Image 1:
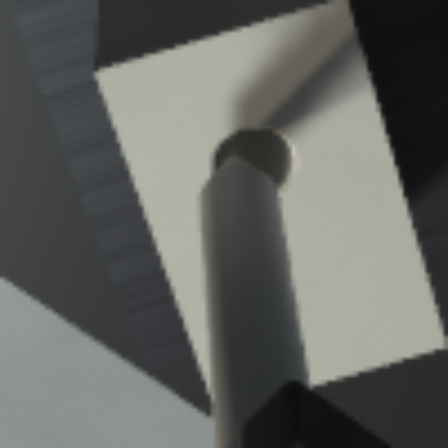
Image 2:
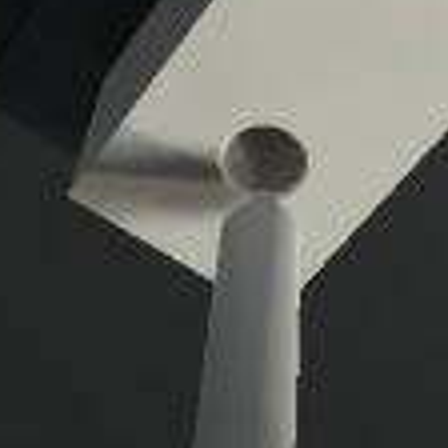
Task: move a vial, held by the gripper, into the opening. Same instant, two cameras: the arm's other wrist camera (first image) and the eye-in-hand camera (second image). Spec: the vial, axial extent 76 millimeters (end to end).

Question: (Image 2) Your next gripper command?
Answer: Shift the vial 3.6 mm nearer to the camera. Then slide it straight in.
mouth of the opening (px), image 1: [253, 165]
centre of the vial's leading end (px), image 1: [234, 163]
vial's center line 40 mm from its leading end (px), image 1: [257, 355]
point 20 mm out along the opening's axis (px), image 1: [265, 249]
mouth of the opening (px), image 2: [263, 163]
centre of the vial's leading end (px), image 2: [263, 197]
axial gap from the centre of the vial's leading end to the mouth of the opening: 3.0 mm
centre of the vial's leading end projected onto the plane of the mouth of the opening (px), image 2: [264, 186]
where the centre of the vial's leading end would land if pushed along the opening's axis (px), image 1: [233, 152]
